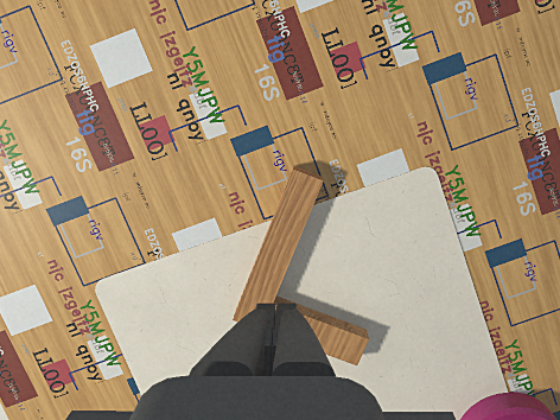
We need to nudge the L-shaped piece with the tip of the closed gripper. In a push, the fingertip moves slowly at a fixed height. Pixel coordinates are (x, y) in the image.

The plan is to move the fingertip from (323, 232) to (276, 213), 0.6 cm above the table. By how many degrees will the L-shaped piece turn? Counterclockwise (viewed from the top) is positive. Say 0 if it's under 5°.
22
